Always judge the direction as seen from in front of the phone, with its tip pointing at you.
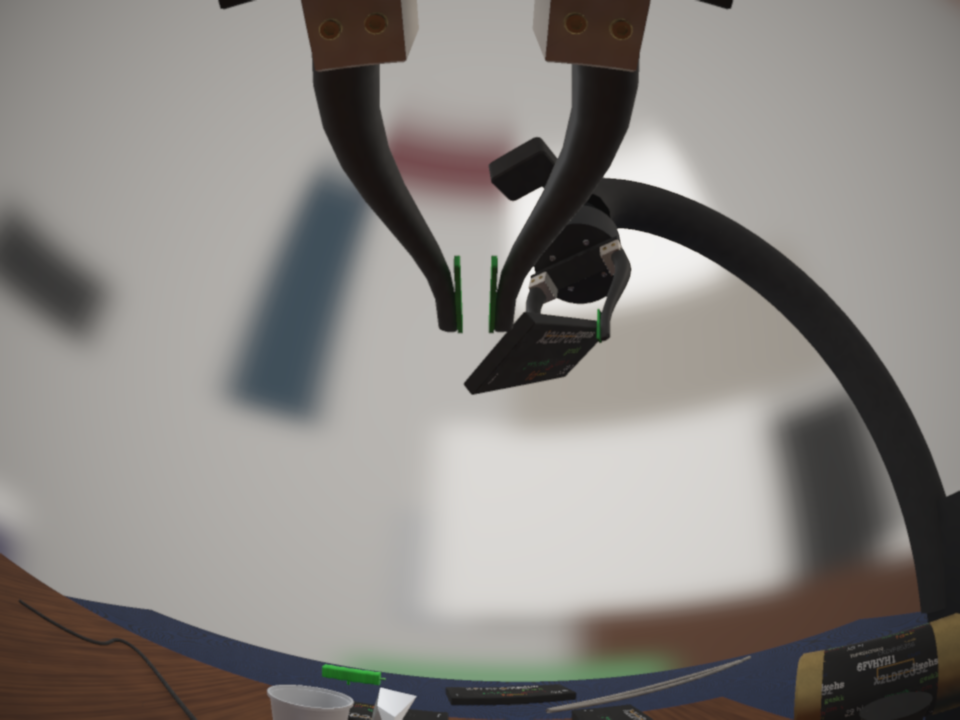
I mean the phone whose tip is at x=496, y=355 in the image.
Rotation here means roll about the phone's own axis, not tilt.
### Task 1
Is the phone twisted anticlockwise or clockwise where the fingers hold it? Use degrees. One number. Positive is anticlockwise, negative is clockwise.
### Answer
+26
